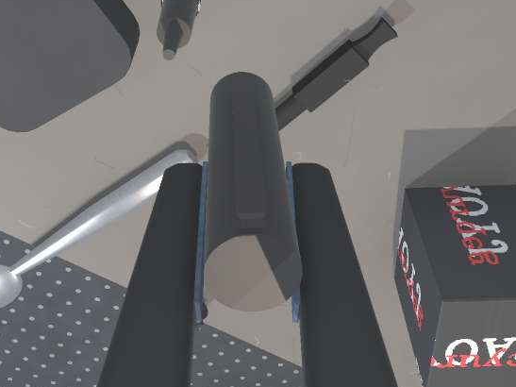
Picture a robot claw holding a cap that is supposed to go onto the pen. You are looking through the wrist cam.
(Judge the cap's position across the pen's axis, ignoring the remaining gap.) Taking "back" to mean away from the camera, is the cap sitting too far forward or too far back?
too far back
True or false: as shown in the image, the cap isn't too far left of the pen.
True
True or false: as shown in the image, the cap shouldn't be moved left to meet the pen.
False
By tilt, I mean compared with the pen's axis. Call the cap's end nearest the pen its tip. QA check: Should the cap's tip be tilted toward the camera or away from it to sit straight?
The tip should be tilted 6° toward the camera.
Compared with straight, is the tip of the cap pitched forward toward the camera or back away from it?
The tip is pitched back away from the camera.
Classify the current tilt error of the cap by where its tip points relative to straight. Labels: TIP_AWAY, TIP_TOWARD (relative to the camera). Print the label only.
TIP_AWAY
